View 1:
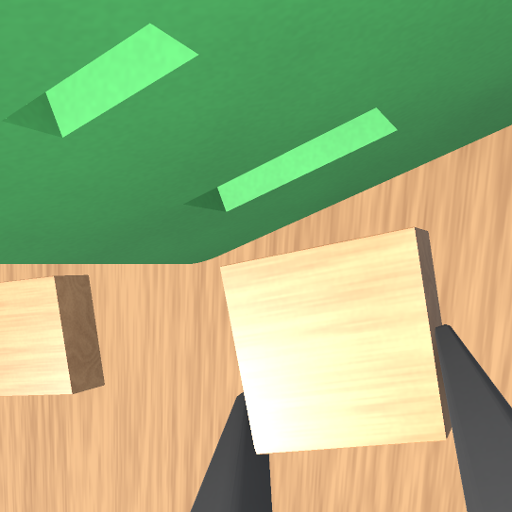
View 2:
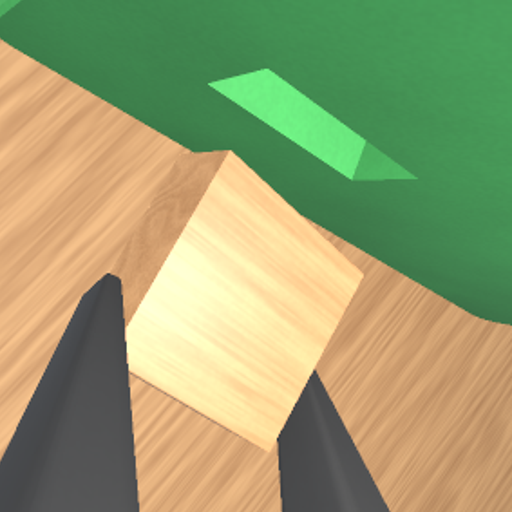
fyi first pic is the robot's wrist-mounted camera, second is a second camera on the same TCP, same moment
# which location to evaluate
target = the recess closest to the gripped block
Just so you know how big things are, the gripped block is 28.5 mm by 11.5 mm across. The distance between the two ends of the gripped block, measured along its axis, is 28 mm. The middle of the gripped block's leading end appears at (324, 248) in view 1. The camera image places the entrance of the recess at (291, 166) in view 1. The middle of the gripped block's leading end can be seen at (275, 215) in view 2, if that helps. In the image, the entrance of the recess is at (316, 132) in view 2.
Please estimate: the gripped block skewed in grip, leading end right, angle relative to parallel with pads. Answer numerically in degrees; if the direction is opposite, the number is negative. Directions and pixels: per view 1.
11
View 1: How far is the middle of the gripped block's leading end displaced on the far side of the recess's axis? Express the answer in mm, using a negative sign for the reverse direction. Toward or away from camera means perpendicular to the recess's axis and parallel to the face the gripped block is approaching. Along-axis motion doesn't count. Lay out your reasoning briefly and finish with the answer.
View 1: leading end at (324, 248), recess at (291, 166)
View 2: leading end at (275, 215), recess at (316, 132)
Let g be the gap along the axis, d the offset away from view 1's camera, and s the offset to the right in view 1
s ≈ 0.6 mm
In view 1 it looks 12.1 mm out along the axis: 0.96 g + 0.28 d = 12.1
In view 2 it looks -1.3 mm across the axis (right is positive): -0.83 d + 0.56 s = -1.3
Solving: g = 12.0 mm, d = 2.0 mm
=> 2.0
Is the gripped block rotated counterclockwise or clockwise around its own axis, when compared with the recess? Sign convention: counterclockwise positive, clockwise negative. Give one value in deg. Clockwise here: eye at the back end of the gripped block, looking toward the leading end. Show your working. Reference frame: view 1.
Across its leading end, its midline runs from (238, 265) to (421, 228)
Matched to the recess, that would run from (238, 265) to (421, 228)
So it's rolled about 0°
=> 0
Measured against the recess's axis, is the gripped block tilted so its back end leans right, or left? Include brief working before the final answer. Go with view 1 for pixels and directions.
Leading end at (324, 248)
20 mm back along its center line: (347, 382)
If it were straight, that would be at (370, 377)
The difference has a component of 23.9 px left
At about 6.77 px/mm, that's 23.9 / 6.77 = 3.5 mm
Its back end leans asin(3.5 / 20) = 10° that way, so its leading end points right
=> left
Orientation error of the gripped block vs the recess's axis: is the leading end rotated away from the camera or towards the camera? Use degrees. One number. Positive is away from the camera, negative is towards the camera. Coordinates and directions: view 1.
-4
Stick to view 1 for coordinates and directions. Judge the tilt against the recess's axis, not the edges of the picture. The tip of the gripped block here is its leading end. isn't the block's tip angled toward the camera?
yes
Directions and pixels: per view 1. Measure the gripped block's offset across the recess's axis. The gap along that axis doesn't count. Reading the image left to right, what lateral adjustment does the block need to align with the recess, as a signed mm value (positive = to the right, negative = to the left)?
-0.6 mm
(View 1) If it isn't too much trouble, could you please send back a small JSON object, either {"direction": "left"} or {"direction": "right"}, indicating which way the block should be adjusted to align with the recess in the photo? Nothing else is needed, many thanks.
{"direction": "left"}
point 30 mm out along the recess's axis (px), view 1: (362, 367)
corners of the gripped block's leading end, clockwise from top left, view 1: (219, 266), (414, 226), (428, 230), (254, 265)
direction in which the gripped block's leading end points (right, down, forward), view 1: [-0.17, -0.98, -0.12]
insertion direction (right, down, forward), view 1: [-0.34, -0.94, -0.04]
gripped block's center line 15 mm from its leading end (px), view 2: (222, 309)
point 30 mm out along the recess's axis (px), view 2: (239, 341)
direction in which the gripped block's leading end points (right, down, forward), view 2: [0.49, -0.86, 0.13]
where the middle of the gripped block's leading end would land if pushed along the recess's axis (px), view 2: (305, 134)
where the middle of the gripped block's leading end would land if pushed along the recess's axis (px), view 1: (296, 169)
